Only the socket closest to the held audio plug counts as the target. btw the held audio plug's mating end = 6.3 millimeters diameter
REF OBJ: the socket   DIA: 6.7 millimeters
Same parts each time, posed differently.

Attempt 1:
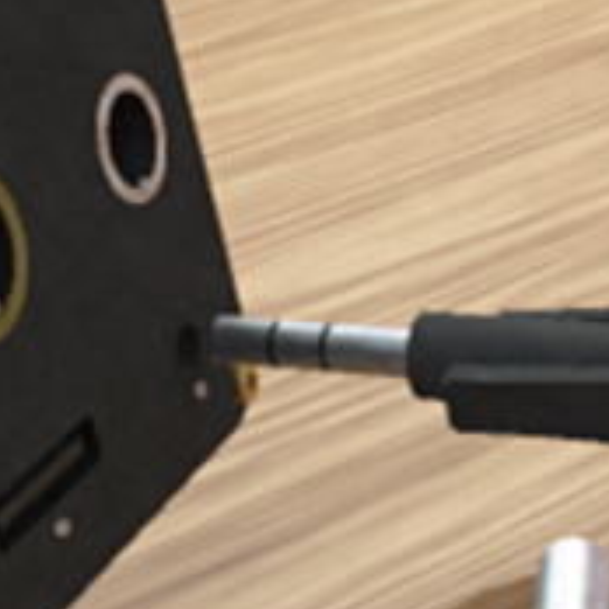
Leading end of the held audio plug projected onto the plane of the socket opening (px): (188, 339)

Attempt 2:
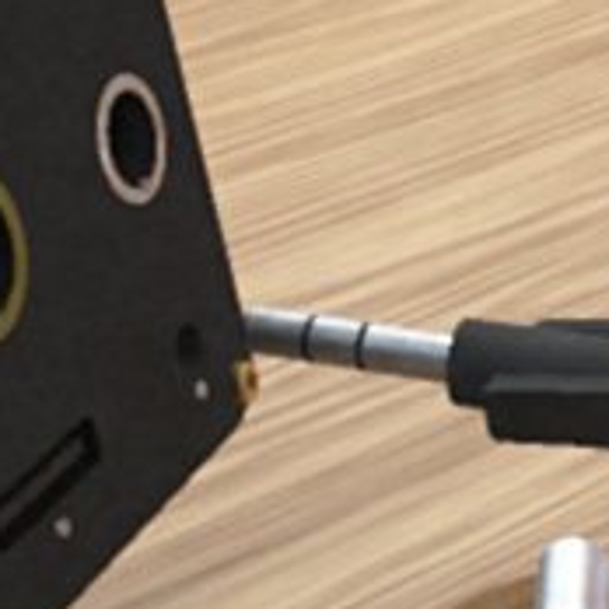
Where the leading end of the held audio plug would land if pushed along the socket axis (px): (183, 328)

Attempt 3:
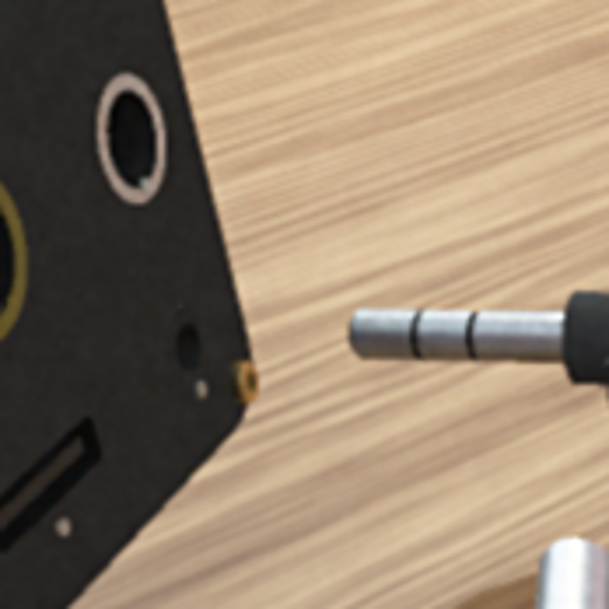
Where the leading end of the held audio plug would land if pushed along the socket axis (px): (168, 332)

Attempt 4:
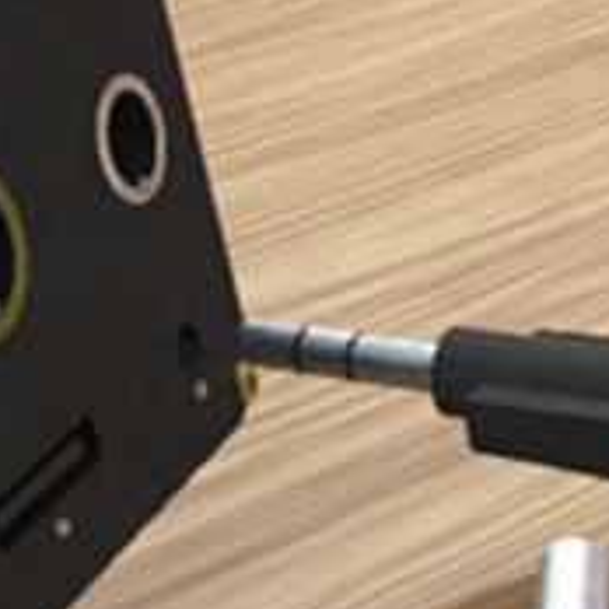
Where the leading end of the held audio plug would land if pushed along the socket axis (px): (172, 339)

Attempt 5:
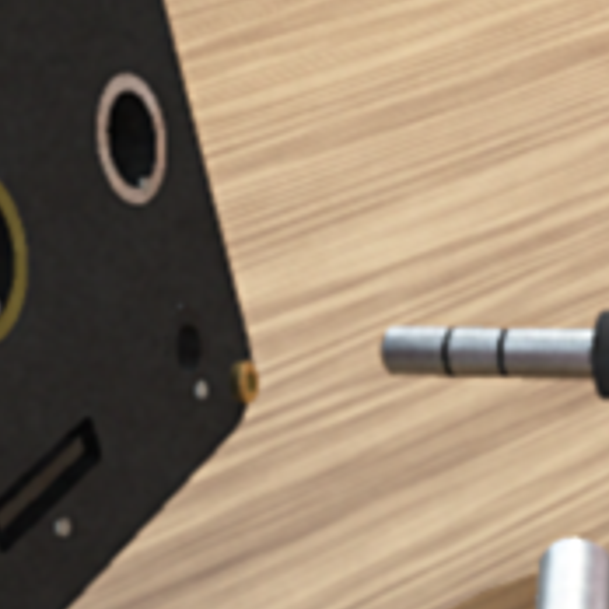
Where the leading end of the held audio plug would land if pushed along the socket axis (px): (188, 348)
